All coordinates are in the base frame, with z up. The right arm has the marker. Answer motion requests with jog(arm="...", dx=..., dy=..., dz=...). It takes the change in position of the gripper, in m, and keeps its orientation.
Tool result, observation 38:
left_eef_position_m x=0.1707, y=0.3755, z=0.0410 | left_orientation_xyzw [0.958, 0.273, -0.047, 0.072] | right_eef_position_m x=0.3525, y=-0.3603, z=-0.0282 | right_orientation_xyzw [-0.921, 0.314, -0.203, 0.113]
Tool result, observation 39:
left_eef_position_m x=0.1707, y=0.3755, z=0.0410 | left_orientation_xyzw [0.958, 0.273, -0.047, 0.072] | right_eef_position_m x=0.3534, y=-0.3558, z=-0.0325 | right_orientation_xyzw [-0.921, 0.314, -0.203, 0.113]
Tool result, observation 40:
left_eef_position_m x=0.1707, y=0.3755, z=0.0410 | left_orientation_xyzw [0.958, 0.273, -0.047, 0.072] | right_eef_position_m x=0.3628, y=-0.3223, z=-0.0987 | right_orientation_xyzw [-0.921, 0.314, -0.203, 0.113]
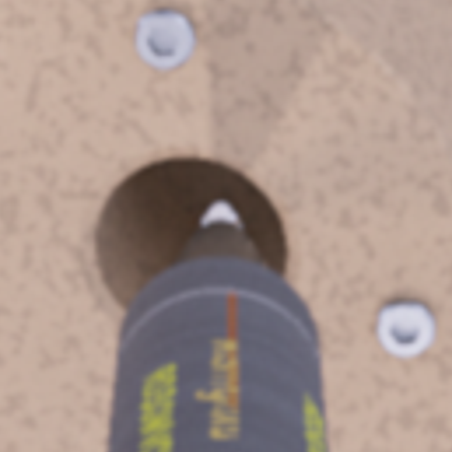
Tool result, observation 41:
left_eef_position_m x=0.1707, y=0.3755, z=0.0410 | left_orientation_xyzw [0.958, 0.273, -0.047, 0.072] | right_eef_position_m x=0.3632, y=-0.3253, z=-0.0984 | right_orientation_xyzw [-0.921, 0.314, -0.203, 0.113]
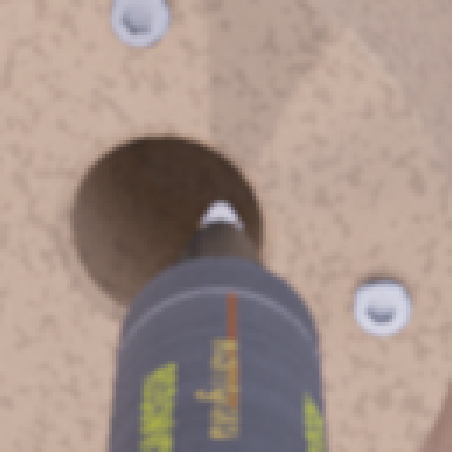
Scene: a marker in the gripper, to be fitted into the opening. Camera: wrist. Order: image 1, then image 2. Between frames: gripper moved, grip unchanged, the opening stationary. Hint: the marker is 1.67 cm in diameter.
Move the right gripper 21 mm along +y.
jog(arm="right", dx=0.0000, dy=0.0210, dz=0.0000)
